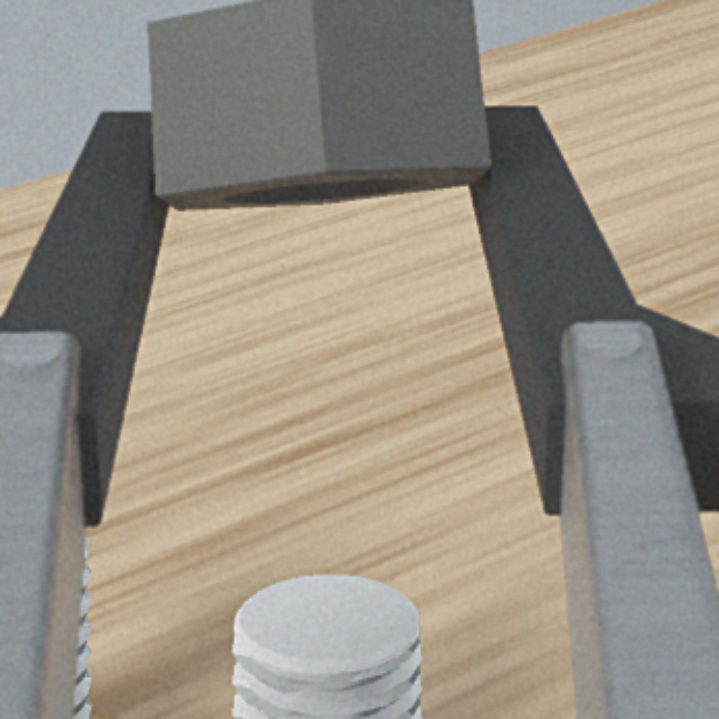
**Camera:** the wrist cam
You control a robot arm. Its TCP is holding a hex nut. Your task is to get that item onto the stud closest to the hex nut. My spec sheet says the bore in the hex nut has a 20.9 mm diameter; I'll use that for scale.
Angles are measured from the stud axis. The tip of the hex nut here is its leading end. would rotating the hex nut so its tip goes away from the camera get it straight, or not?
yes
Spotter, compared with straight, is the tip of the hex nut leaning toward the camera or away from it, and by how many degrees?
Toward the camera, 16°
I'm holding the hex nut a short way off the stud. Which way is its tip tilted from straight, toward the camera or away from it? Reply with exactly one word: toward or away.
toward
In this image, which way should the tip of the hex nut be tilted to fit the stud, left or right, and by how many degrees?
Left, 4 degrees
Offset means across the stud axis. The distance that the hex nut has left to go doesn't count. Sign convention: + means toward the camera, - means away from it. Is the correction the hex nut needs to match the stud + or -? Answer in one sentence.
The correction is -.
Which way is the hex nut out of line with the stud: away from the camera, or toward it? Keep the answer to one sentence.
It is out of line toward the camera.
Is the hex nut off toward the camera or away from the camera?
toward the camera
